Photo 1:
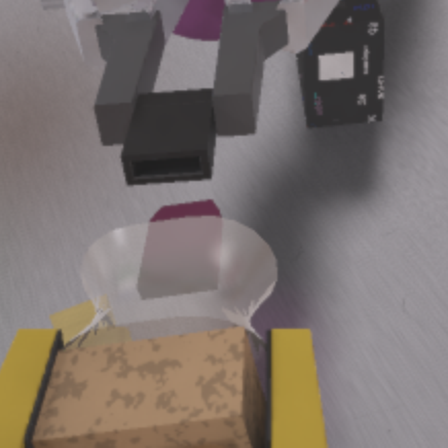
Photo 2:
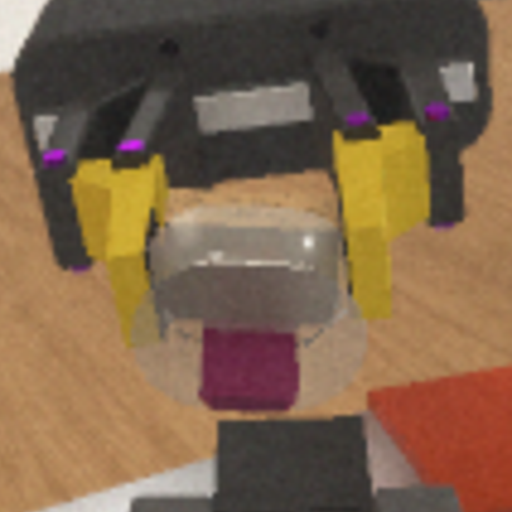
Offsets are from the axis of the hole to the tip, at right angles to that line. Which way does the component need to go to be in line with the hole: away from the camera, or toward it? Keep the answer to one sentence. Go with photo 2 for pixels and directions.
It needs to go toward the camera.
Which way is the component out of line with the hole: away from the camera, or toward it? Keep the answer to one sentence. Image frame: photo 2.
It is out of line away from the camera.
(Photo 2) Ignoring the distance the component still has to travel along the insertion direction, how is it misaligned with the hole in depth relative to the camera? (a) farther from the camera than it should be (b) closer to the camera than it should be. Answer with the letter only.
a
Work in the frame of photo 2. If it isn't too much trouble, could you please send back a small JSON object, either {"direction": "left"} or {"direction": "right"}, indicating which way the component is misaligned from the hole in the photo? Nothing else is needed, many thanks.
{"direction": "left"}
